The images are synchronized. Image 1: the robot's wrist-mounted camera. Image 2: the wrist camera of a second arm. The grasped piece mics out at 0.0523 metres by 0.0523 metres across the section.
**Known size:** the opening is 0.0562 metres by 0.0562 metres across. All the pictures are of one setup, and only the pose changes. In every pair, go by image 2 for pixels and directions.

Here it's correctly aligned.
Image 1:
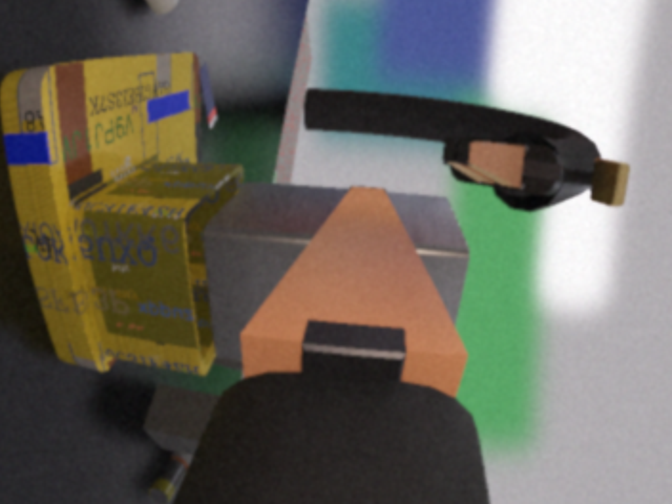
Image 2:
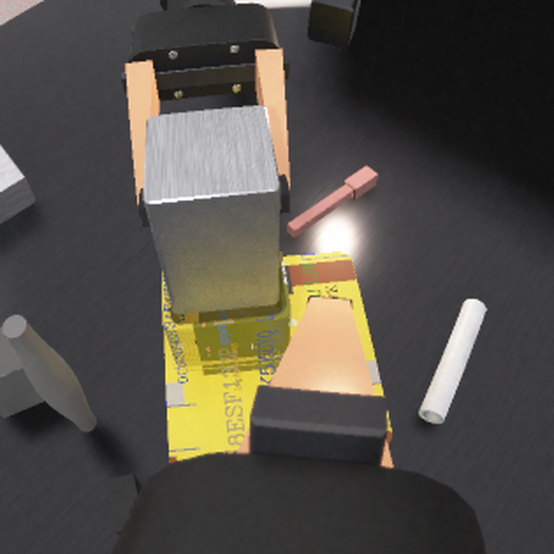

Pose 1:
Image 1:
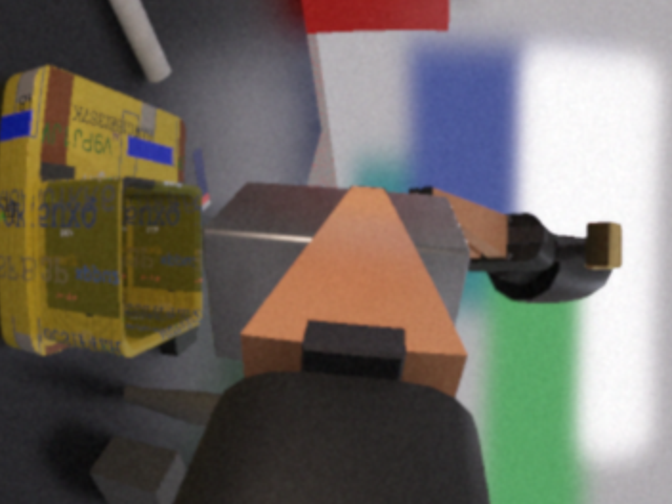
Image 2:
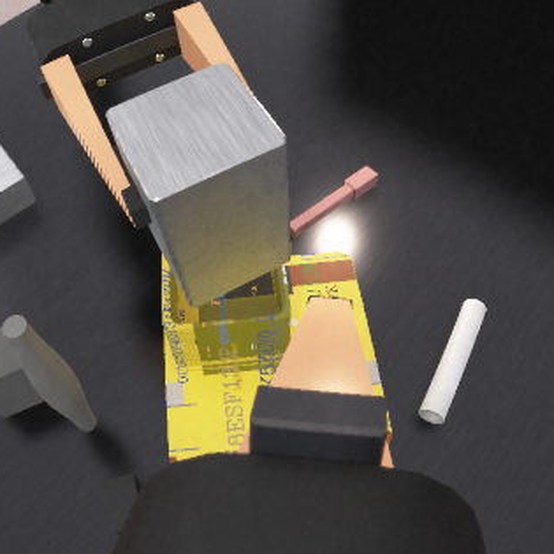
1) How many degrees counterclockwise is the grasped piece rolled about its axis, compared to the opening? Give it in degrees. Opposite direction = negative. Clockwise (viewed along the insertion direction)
+21

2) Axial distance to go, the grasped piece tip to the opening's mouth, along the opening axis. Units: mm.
27.3 mm
